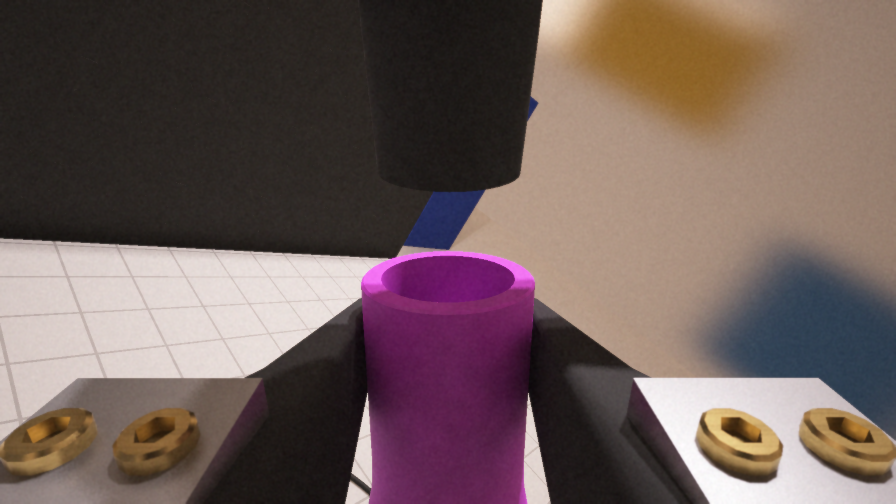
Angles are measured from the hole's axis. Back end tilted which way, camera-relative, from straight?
Toward the camera.
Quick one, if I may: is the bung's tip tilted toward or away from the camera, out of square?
Away
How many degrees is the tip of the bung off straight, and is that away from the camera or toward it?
9°, away from the camera
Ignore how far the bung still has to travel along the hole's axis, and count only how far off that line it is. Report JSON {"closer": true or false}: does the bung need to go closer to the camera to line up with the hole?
{"closer": false}
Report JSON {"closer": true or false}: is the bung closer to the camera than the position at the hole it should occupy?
{"closer": true}
